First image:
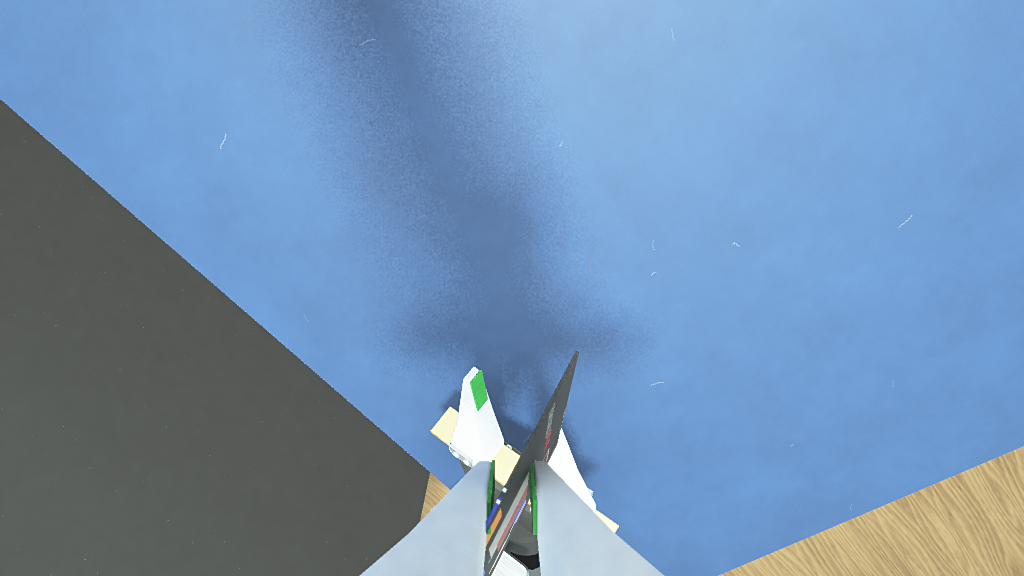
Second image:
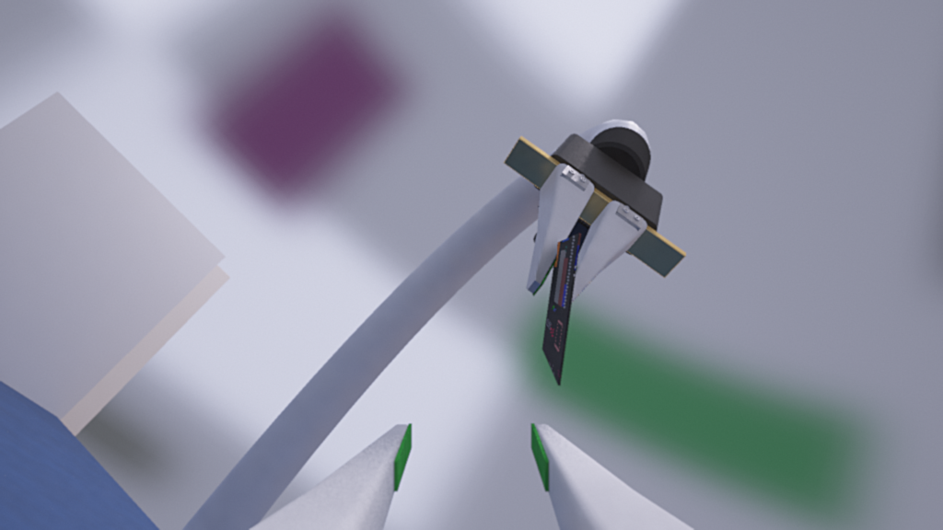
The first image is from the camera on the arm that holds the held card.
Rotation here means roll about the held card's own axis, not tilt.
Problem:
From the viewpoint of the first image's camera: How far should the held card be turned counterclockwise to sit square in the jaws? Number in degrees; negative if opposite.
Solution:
28
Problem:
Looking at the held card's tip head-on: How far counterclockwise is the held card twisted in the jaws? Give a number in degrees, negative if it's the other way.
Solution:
28
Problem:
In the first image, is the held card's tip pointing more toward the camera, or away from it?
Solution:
away
